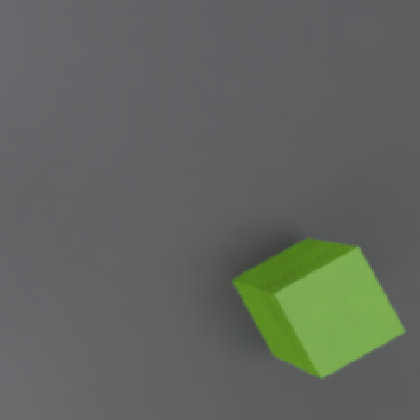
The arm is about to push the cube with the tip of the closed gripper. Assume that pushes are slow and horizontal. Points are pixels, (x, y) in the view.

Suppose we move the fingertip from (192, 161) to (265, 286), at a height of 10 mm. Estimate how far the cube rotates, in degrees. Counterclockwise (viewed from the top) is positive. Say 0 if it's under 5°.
16
